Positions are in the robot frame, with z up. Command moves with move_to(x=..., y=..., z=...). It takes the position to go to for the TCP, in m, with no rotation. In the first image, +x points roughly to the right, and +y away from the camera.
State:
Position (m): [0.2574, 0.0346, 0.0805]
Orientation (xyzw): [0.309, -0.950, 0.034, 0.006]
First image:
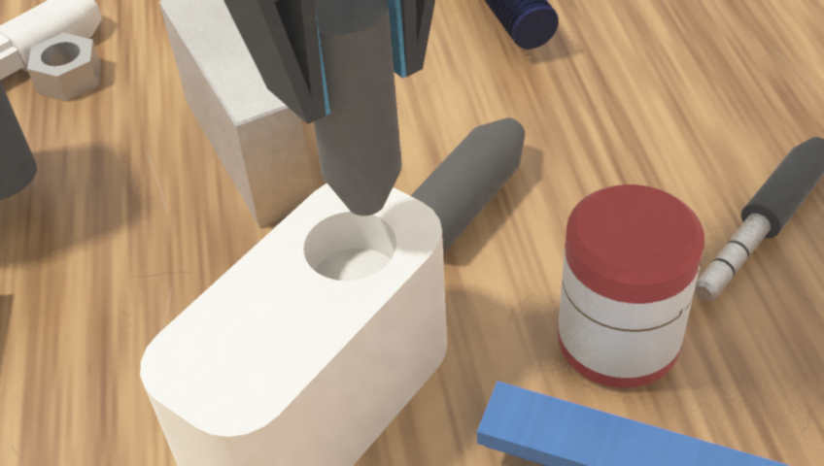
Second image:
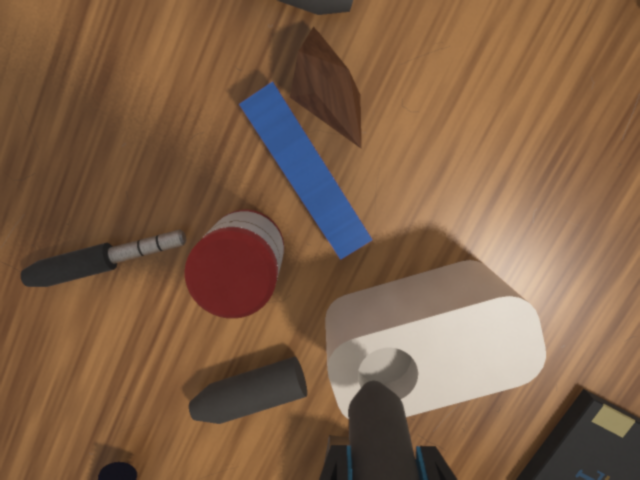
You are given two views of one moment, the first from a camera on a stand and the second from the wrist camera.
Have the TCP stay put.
move_to(x=0.2574, y=0.0346, z=0.0805)

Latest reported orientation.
[0.309, -0.950, 0.034, 0.006]

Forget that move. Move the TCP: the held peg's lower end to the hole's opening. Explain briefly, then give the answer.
Now at [0.2574, 0.0346, 0.0805]
Move by [-0.0041, -0.0042, -0.0084]
x: 0.2574 - 0.0041 = 0.2533
y: 0.0346 - 0.0042 = 0.0304
z: 0.0805 - 0.0084 = 0.0721
Answer: move_to(x=0.2533, y=0.0304, z=0.0721)
